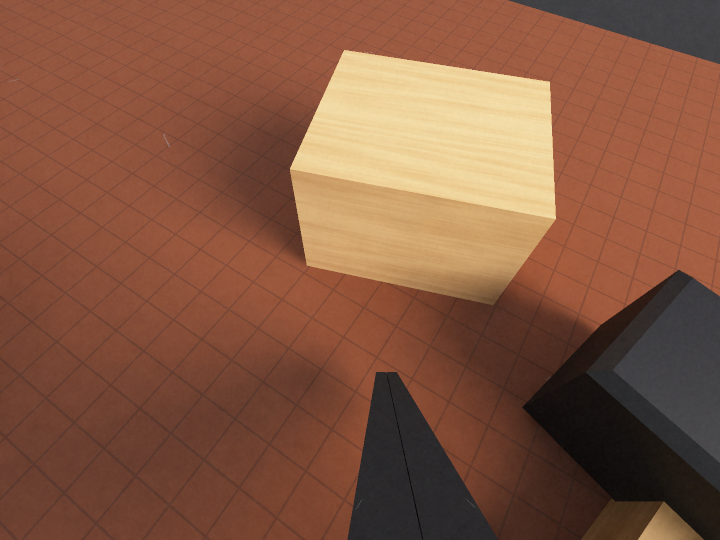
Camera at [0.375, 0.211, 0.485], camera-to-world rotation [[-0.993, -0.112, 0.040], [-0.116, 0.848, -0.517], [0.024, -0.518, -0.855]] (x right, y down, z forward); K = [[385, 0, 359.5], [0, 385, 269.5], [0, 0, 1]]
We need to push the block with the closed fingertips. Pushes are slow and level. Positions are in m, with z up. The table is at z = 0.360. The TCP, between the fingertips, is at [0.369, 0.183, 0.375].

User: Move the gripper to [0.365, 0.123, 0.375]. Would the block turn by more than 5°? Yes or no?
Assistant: No
